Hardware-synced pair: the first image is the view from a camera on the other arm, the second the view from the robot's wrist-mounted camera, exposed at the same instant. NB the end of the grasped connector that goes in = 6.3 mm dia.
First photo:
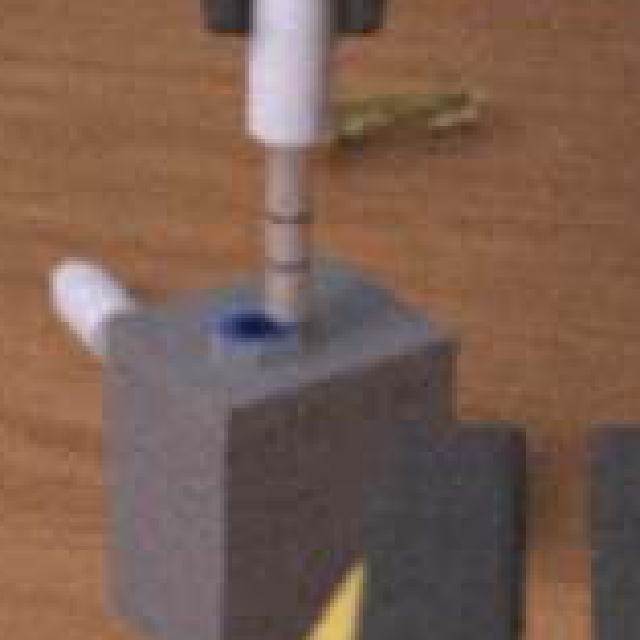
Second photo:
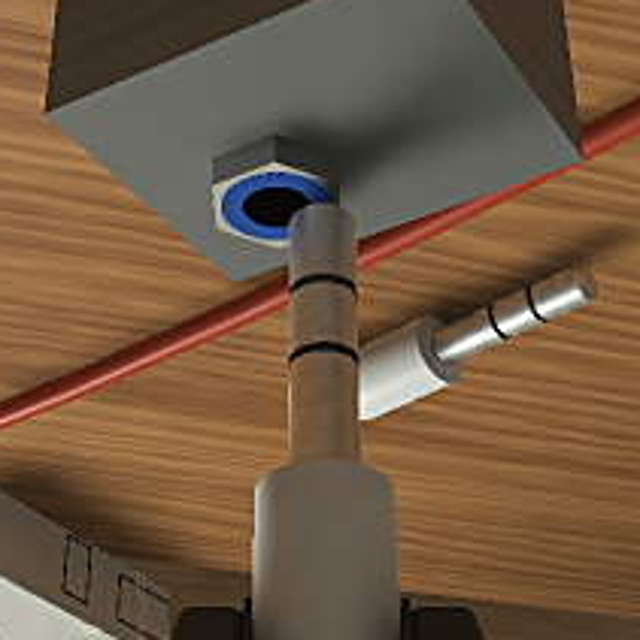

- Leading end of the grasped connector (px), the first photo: (287, 317)
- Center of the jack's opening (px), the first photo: (256, 327)
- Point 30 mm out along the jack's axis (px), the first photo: (260, 137)
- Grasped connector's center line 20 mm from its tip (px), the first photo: (290, 192)
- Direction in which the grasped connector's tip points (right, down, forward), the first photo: [-0.06, 0.93, 0.37]
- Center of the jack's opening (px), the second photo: (277, 207)
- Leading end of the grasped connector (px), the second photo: (322, 215)
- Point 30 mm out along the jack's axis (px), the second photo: (275, 480)
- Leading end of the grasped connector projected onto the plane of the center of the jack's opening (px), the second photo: (322, 205)
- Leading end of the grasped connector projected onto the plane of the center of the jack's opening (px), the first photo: (287, 325)
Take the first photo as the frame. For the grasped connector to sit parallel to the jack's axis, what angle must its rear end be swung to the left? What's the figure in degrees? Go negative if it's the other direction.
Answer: 0
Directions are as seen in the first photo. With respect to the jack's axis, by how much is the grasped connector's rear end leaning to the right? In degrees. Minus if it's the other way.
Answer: 0
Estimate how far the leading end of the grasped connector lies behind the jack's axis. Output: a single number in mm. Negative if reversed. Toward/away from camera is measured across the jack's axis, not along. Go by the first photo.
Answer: 1
